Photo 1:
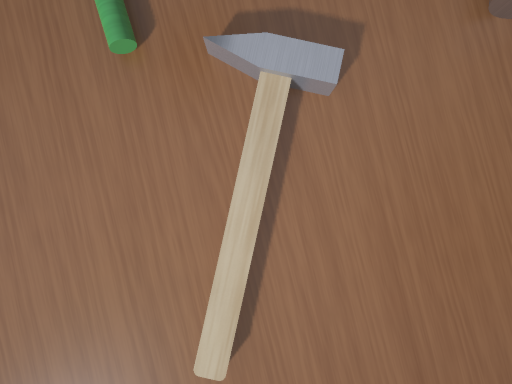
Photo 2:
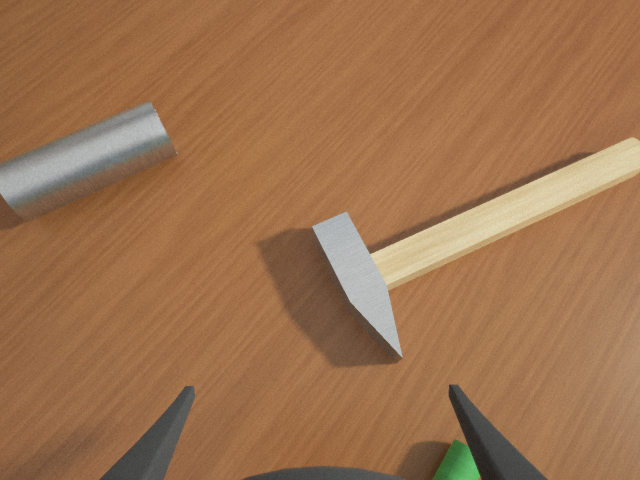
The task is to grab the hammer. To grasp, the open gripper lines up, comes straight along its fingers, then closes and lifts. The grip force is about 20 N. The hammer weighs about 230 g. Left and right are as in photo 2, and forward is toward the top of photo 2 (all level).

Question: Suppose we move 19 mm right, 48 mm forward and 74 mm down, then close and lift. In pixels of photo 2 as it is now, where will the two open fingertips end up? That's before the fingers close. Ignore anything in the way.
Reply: (280, 303) and (438, 302)

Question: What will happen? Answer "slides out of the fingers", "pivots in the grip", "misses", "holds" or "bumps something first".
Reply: holds

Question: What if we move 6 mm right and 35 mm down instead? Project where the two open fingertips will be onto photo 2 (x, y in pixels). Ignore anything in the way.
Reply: (232, 398) and (439, 396)

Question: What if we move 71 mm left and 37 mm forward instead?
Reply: (2, 279) and (233, 277)

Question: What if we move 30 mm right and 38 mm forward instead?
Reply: (291, 276) and (522, 274)
